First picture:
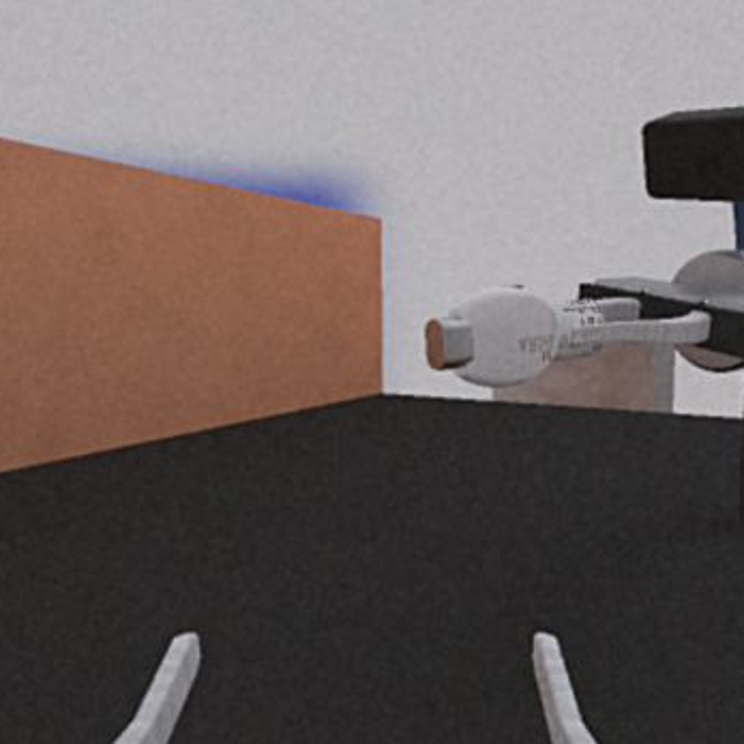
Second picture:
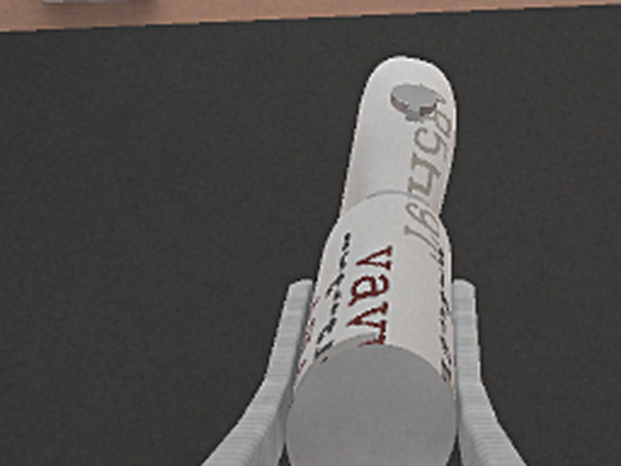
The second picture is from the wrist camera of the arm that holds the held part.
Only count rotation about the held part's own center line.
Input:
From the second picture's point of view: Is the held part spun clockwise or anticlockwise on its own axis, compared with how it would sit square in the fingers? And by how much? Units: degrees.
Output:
clockwise, 11°

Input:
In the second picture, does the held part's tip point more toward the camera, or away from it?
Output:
away

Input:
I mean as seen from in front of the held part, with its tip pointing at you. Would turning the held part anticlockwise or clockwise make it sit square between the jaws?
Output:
clockwise
